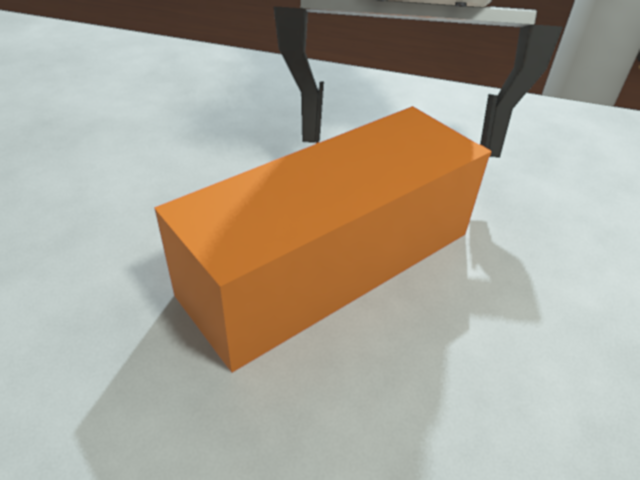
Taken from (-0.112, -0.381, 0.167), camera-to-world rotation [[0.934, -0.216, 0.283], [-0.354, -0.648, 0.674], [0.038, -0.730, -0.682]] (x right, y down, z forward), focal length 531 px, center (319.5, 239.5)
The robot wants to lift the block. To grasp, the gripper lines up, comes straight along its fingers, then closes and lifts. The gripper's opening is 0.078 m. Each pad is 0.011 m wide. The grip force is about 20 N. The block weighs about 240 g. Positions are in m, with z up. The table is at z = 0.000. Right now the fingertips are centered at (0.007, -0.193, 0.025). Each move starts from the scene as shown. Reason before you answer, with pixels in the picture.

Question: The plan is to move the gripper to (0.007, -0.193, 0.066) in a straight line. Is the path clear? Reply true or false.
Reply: Path of the gripper's tip: (399, 148) to (413, 66)
Height above the table: 0.025 m to 0.066 m
Nothing is in the way.
Answer: true

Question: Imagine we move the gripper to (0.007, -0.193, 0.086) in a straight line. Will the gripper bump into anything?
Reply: Path of the gripper's tip: (399, 148) to (420, 20)
Height above the table: 0.025 m to 0.086 m
Nothing is in the way.
Answer: No.

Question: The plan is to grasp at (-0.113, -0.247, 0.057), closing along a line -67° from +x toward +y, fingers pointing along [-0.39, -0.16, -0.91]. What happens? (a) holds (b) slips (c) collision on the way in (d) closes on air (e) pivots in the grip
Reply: Open fingertips: (91, 161) and (224, 287)
Their height above the table: 0.057 m
Way in: clear.
Between the pads: nothing. They close 0.020 m to the side of it.
Answer: d

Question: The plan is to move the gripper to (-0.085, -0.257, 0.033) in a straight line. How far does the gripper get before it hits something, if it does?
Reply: Path of the gripper's tip: (399, 148) to (249, 272)
Height above the table: 0.025 m to 0.033 m
After 0.024 m, a finger hits the block at (465, 176).
Answer: About 0.024 m

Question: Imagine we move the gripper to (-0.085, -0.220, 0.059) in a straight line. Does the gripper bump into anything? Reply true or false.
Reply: Path of the gripper's tip: (399, 148) to (217, 150)
Height above the table: 0.025 m to 0.059 m
After 0.024 m, a finger hits the block at (455, 156).
Answer: true
